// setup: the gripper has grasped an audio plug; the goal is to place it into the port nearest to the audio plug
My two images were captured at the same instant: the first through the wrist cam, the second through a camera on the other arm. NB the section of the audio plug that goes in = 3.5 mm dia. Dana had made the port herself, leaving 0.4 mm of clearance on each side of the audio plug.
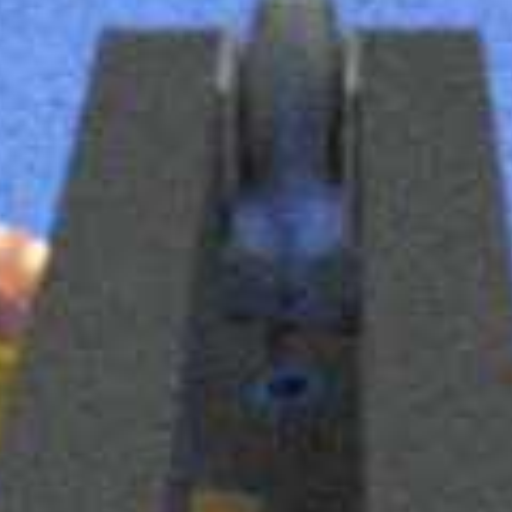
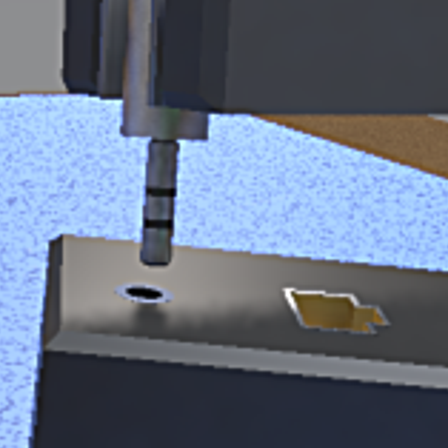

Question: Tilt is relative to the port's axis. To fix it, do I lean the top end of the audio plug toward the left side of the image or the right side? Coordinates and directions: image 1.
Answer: Left side
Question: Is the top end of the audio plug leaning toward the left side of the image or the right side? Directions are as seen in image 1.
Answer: Right side
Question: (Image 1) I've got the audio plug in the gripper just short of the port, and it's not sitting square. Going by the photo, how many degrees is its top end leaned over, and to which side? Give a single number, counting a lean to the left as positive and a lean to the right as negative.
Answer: -10°
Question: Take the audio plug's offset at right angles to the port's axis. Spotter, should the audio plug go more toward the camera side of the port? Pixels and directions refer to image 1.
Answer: No
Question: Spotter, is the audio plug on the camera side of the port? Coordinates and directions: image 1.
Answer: Yes
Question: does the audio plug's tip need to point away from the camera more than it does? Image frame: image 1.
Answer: no
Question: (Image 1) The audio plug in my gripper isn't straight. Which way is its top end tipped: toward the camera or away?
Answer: Toward the camera.
